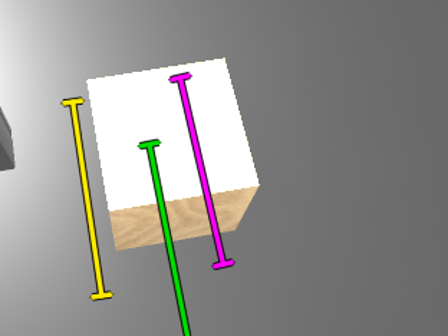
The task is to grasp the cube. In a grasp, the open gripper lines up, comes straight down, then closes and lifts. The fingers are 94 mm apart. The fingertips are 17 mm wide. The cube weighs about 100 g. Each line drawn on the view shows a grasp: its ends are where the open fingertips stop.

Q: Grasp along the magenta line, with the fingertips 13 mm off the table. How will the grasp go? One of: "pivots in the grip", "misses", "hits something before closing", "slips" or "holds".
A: holds
